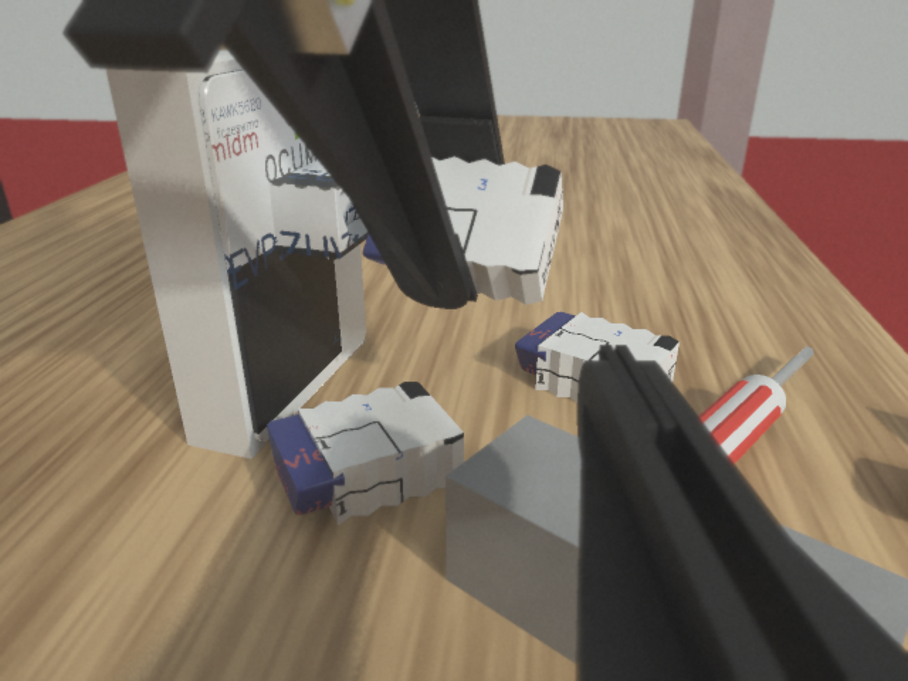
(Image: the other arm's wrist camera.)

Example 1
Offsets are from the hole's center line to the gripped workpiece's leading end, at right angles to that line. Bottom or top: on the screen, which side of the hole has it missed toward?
bottom

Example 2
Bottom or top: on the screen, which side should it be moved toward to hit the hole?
top

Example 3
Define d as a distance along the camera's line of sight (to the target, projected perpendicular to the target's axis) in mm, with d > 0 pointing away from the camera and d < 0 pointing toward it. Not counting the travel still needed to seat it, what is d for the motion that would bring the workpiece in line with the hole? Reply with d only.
10.9

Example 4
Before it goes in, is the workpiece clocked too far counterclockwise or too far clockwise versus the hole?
counterclockwise
